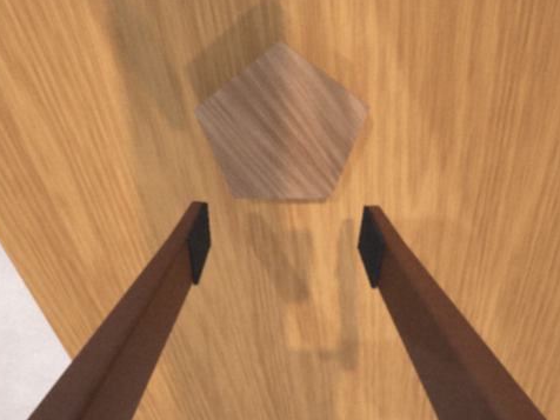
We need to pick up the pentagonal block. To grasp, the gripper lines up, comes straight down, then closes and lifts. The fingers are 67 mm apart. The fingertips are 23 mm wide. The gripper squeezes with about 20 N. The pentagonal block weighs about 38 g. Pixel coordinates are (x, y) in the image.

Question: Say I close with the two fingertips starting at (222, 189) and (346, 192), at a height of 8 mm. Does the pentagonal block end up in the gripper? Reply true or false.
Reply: true
